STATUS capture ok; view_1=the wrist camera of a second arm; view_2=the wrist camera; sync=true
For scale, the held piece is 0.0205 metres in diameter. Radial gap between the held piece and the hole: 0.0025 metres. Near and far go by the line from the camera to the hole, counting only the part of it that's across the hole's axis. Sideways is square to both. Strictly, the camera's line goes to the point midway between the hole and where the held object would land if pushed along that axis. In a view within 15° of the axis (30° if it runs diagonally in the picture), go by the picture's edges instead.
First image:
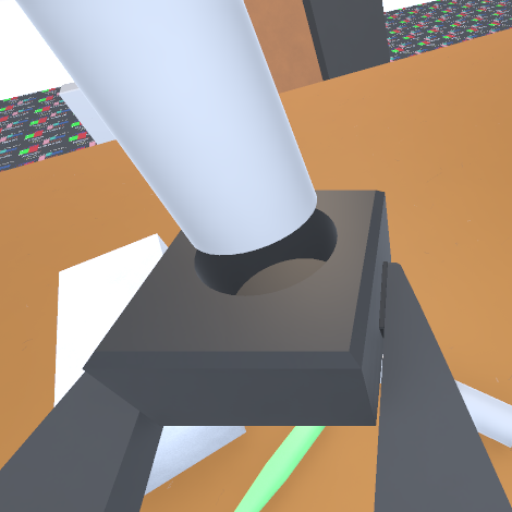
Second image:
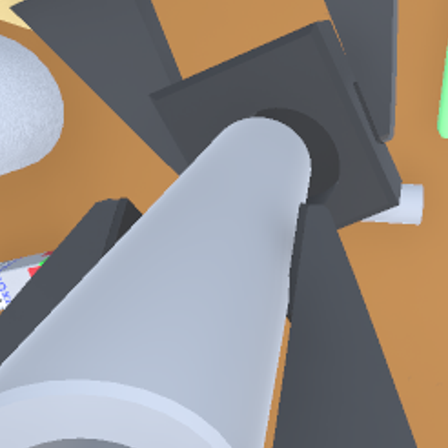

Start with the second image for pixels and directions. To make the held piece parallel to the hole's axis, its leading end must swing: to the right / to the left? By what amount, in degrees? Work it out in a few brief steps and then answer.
Leading end at (261, 166)
50 mm back along its center line: (216, 255)
If it were straight, that would be at (168, 259)
The difference has a component of 47.9 px to the right
At about 7.6 px/mm, that's 47.9 / 7.6 = 6.3 mm
Its tail end leans asin(6.3 / 50) = 7° that way, so its leading end points to the left
Answer: 7° right

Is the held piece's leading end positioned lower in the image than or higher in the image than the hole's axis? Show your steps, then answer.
Leading end at (261, 166), hole at (282, 164)
Gap along the axis ≈ 9.1 mm
Pushed straight in, it lands at (271, 156)
Its miss has a component of 8.8 px toward the top of the picture
Scale that way ≈ 4.37 px/mm
Offset = 8.8 / 4.37 = 2.0 mm
Answer: higher

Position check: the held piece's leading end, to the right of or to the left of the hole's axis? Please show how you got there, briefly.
Leading end at (261, 166), hole at (282, 164)
Gap along the axis ≈ 9.1 mm
Pushed straight in, it lands at (271, 156)
Its miss has a component of 10.9 px to the left
Scale that way ≈ 4.49 px/mm
Offset = 10.9 / 4.49 = 2.4 mm
Answer: left
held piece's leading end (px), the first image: (255, 213)
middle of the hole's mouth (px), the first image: (268, 243)
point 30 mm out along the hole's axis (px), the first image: (195, 69)
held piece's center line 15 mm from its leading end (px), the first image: (206, 122)
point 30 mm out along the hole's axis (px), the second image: (247, 205)
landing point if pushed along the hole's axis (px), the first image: (272, 253)

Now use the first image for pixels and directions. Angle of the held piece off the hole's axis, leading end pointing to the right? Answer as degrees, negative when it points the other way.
5

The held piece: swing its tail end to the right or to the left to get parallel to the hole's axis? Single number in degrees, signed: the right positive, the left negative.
5
